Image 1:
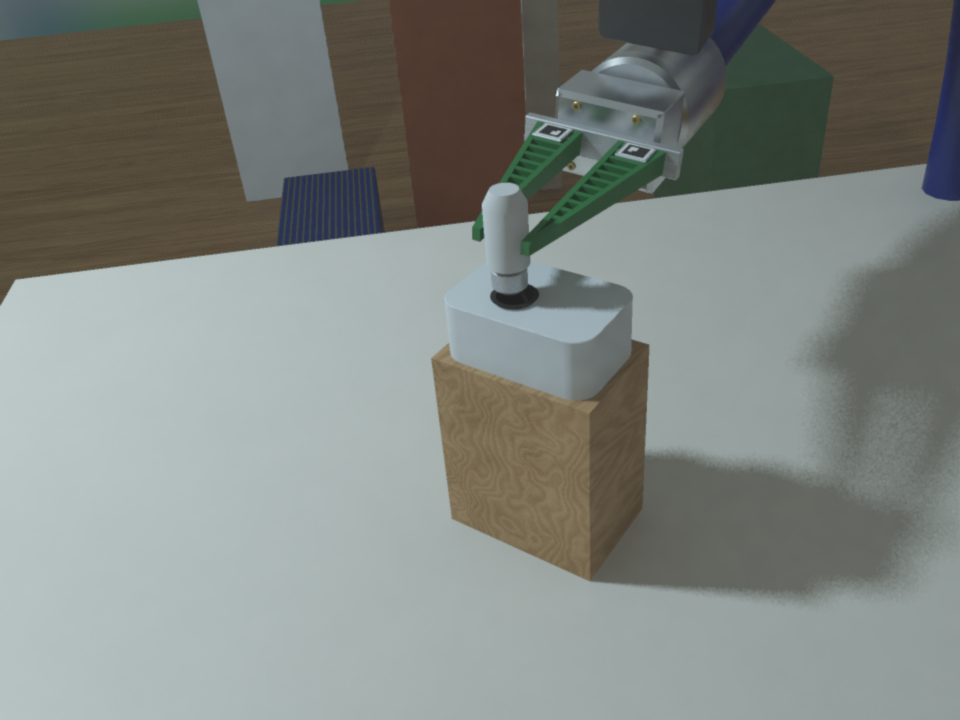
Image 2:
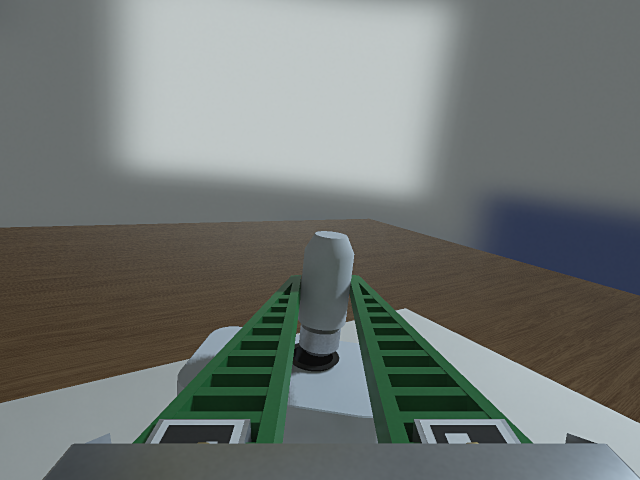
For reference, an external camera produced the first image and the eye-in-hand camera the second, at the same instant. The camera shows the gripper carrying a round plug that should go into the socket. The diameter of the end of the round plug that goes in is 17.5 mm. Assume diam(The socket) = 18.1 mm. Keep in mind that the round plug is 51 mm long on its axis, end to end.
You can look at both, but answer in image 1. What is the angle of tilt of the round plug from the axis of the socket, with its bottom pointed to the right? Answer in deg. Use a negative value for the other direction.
0
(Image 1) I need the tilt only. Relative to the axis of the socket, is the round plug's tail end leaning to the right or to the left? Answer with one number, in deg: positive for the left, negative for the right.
0
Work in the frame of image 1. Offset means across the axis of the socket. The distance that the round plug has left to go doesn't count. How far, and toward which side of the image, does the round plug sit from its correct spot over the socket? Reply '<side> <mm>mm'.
left 1.9mm
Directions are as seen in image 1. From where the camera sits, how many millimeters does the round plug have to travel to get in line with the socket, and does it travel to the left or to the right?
1.9 mm, to the right
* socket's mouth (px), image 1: (514, 295)
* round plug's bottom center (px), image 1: (510, 288)
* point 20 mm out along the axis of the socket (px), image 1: (512, 258)
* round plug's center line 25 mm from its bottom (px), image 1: (507, 242)
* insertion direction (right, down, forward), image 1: [0.07, 0.81, 0.58]
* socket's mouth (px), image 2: (312, 355)
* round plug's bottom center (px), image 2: (318, 349)
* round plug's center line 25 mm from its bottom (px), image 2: (324, 295)
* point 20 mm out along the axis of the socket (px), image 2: (317, 312)
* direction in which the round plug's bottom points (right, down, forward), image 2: [-0.10, 0.97, 0.22]
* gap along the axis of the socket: 3.1 mm
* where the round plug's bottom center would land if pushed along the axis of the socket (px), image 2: (317, 355)
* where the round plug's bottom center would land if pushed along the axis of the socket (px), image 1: (510, 294)
